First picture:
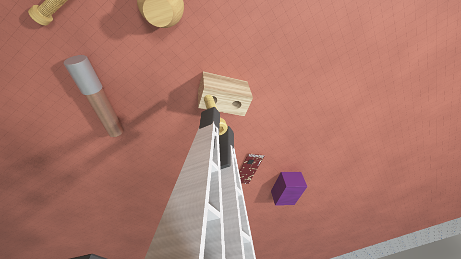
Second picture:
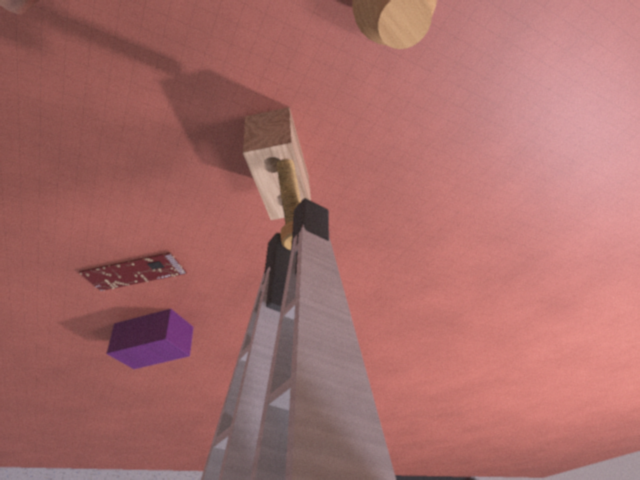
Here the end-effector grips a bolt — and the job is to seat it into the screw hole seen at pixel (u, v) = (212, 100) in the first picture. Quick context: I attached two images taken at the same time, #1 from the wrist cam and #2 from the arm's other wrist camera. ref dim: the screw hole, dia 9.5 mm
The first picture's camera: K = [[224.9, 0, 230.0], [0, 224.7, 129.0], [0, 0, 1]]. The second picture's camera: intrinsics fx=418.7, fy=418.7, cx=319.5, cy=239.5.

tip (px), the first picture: (208, 98)
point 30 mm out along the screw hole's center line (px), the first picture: (214, 122)
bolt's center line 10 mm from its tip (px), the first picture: (210, 105)
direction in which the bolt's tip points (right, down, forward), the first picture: [-0.26, -0.64, 0.72]
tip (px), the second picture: (285, 164)
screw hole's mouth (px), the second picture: (273, 165)
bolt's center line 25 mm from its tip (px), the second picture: (292, 209)
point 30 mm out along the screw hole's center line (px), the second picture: (273, 211)
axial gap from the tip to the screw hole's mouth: 8.4 mm
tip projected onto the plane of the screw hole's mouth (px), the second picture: (284, 152)
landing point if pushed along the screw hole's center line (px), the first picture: (207, 92)

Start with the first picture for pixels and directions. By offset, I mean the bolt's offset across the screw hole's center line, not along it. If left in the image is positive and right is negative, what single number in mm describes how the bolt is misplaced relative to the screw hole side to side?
+3.1 mm

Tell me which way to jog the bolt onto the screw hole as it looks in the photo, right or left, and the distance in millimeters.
Right, 3.1 millimeters

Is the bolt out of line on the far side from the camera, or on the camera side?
On the camera side, 8.4 mm.

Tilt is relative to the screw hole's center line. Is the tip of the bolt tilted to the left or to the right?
The tip is tilted to the left.

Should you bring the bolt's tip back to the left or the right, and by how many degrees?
The right, 8°

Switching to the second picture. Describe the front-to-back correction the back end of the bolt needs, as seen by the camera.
Leaning toward the camera
